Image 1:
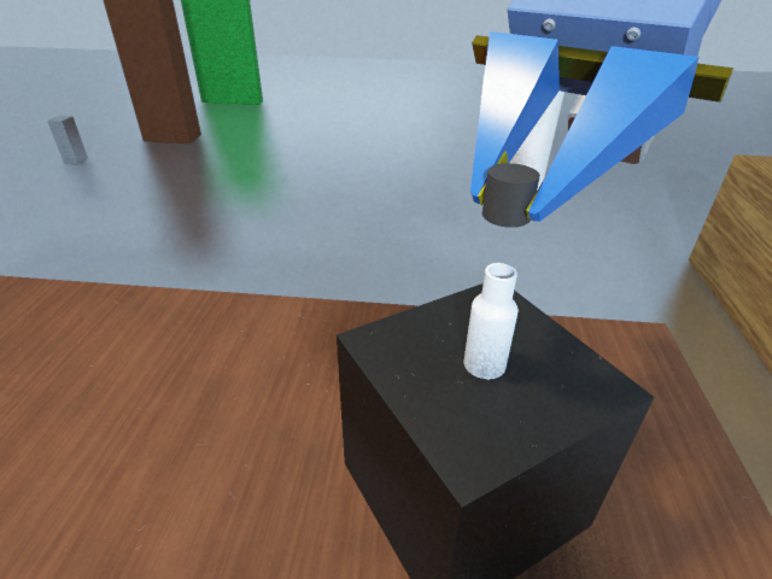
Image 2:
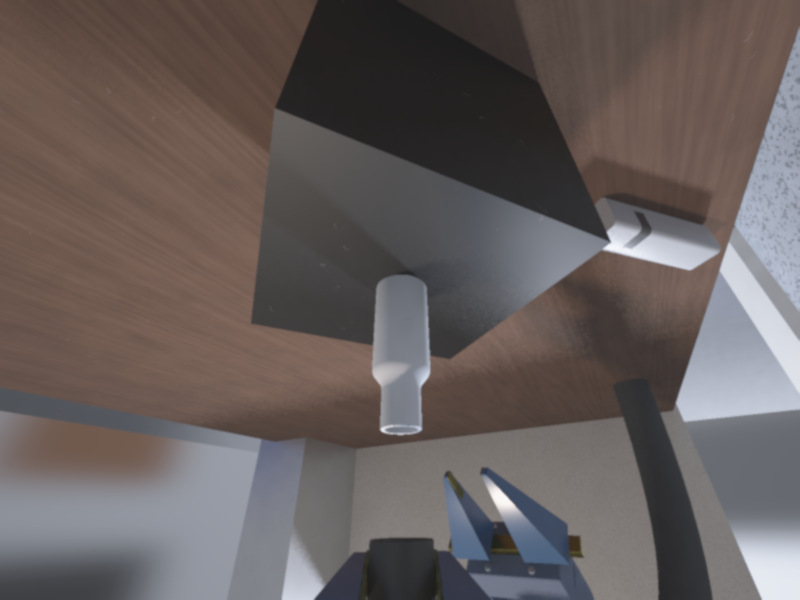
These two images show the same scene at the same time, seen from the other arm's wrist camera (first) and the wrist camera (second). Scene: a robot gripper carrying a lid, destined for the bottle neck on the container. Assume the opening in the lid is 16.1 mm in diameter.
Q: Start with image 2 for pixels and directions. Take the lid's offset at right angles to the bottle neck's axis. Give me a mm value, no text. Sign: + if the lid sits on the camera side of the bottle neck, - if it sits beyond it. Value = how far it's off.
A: -6.3
